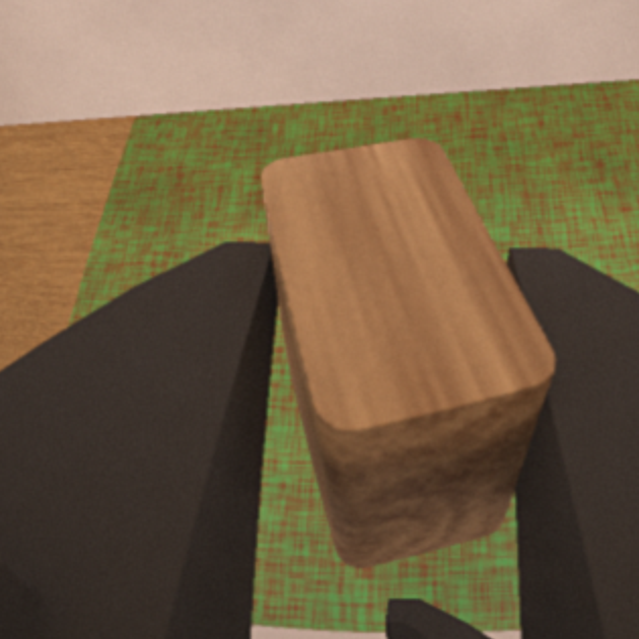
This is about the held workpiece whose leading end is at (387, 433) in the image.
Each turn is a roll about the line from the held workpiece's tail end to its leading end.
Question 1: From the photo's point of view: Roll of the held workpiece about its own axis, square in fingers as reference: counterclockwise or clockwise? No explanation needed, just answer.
counterclockwise
